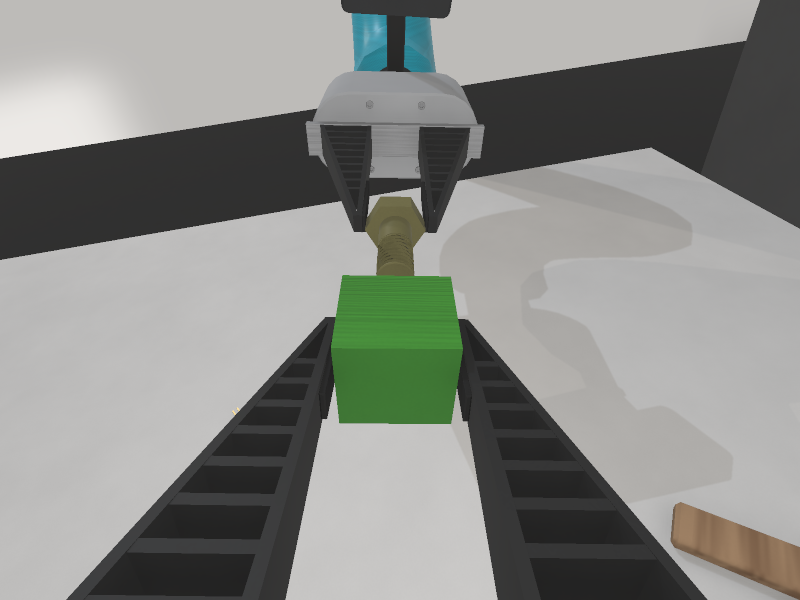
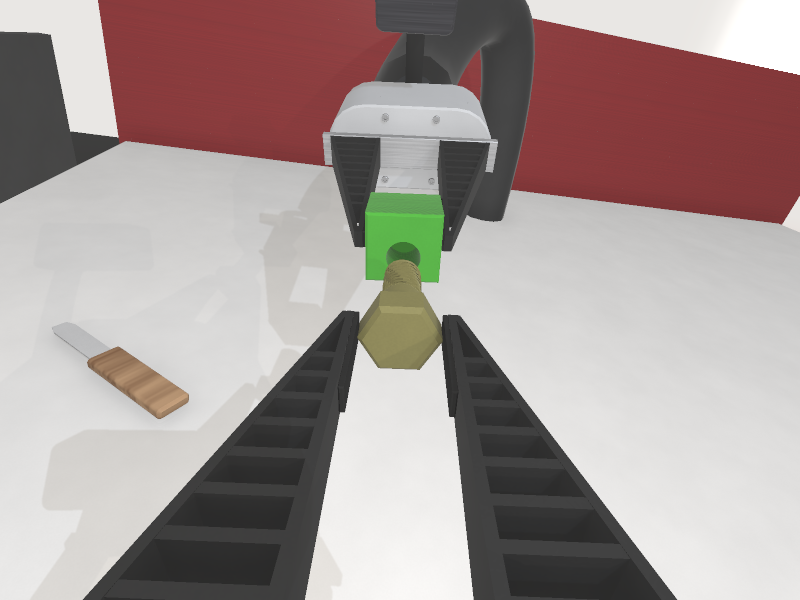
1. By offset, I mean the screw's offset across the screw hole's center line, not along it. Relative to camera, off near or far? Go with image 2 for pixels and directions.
Near

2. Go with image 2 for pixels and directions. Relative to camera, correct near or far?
Far
